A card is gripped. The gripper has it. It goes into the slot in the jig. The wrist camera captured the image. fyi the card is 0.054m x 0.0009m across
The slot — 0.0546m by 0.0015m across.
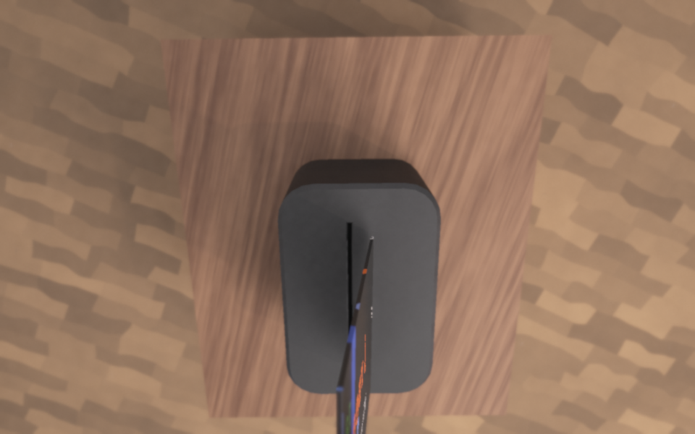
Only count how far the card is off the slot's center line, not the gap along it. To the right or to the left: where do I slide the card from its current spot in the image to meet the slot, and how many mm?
To the left, 7 mm

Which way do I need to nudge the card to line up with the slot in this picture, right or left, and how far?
Left, 7 mm

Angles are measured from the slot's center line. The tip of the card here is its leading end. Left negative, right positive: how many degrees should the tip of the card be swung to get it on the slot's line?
-6°

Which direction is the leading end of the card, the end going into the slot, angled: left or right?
right

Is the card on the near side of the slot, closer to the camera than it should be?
No

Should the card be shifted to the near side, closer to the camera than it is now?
Yes

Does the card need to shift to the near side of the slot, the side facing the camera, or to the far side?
near

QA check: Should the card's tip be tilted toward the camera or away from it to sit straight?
The tip should be tilted 6° toward the camera.
